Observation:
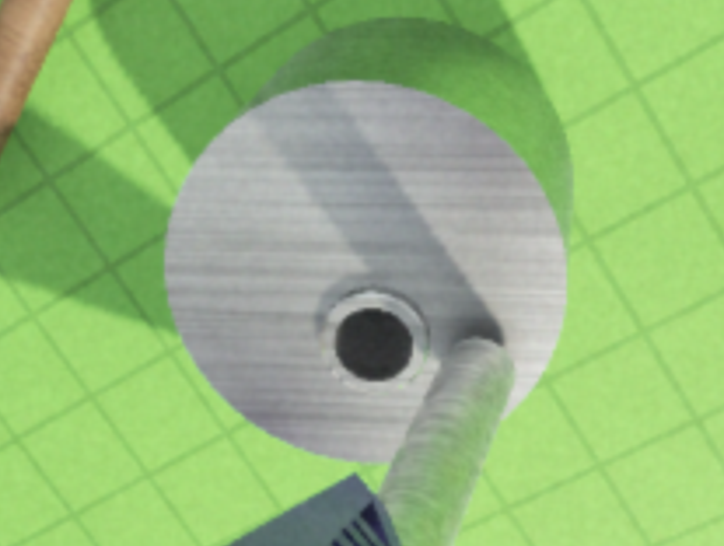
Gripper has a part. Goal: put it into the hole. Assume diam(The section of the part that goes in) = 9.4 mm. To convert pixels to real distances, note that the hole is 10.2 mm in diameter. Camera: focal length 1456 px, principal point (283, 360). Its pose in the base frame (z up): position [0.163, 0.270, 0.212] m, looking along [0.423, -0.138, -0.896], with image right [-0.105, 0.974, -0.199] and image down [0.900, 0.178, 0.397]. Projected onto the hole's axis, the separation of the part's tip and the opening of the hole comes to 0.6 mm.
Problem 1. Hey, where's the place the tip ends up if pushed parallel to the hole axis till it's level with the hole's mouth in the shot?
(478, 370)

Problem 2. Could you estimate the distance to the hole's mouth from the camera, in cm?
18.4 cm

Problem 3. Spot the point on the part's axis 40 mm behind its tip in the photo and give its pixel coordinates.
(407, 535)

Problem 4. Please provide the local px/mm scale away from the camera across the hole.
7.2

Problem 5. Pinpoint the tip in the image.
(478, 372)

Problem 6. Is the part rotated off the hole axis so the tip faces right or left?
right

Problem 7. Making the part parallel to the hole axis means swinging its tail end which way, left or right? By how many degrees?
right, 5°

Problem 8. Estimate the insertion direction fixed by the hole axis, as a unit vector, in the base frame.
[0.00, 0.00, -1.00]

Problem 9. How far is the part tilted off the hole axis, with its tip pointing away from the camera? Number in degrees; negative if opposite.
-2

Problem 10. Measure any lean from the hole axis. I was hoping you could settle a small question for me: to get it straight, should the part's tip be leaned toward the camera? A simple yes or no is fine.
No

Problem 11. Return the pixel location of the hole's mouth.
(373, 345)

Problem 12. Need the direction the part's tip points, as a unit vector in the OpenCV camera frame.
[0.30, -0.40, 0.87]

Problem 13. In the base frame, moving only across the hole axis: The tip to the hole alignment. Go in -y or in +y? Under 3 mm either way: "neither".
-y

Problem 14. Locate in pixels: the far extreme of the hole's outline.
(364, 380)

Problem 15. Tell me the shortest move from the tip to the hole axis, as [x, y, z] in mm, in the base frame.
[-0.9, -13.5, 0.0]
